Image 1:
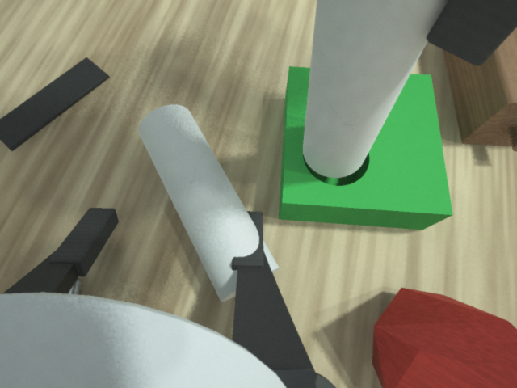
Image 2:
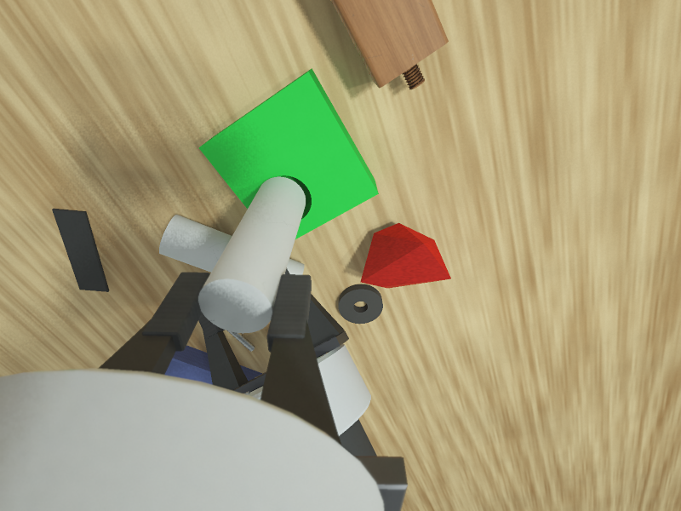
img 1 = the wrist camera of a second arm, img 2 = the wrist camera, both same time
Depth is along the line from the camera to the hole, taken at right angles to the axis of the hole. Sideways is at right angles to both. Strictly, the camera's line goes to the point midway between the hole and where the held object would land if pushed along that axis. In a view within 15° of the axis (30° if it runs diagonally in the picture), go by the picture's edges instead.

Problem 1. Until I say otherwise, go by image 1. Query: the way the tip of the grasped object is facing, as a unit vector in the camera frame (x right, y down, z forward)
[0.09, 0.33, 0.94]
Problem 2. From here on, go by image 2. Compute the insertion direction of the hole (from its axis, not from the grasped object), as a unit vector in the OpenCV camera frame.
[0.00, -0.52, 0.85]
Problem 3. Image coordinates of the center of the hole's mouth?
[286, 200]
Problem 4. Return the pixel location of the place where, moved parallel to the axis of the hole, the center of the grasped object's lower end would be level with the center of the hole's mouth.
[282, 198]
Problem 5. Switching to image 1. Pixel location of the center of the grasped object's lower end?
[334, 149]
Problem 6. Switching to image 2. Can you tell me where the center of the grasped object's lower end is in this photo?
[281, 199]
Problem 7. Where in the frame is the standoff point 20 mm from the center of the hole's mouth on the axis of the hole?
[280, 216]
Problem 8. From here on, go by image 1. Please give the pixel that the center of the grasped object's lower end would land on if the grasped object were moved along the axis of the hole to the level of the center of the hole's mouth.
[333, 150]
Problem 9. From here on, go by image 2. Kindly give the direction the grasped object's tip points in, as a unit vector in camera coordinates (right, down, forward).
[0.06, -0.58, 0.81]
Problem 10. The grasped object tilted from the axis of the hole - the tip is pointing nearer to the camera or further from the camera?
Nearer
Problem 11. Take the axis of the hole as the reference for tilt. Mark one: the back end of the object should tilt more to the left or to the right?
right
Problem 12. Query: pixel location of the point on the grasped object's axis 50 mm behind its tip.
[257, 255]
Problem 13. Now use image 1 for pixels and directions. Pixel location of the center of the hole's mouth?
[336, 155]
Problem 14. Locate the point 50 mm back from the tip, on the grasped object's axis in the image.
[362, 53]
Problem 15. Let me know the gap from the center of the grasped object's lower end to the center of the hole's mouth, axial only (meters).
0.001 m
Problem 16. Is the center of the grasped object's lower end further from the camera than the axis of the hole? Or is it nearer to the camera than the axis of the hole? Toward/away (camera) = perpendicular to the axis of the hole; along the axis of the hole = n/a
Further
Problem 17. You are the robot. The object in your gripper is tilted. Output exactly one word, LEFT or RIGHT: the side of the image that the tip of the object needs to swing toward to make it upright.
LEFT
